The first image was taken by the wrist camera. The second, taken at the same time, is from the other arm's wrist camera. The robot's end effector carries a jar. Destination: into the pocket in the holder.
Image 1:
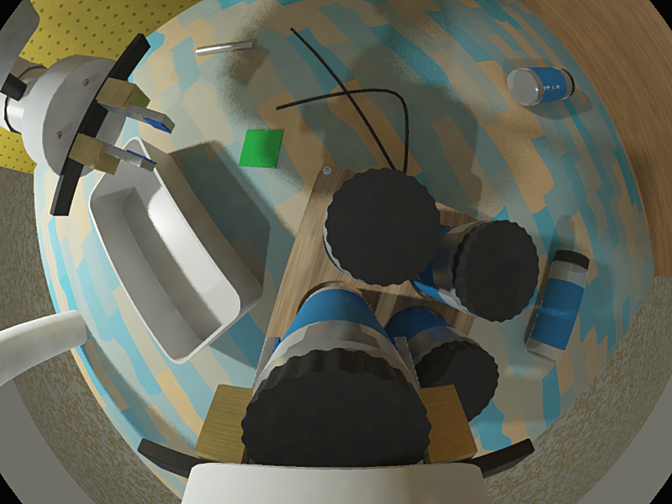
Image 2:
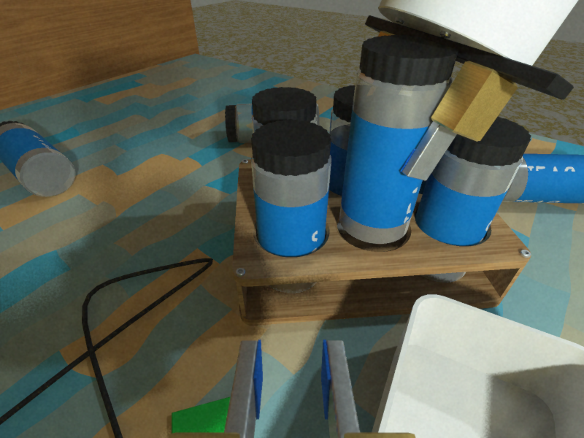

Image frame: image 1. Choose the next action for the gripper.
It's lined up and straight, so guide it straight in.
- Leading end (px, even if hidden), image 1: (335,321)
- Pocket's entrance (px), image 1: (336,320)
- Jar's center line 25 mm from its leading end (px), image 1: (335,332)
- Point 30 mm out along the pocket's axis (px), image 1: (336,334)
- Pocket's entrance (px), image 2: (372,224)
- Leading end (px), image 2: (372,222)
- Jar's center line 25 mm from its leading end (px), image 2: (378,194)
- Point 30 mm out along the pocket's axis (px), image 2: (379,191)
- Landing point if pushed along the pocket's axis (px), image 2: (372,225)
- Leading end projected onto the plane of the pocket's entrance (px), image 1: (335,319)
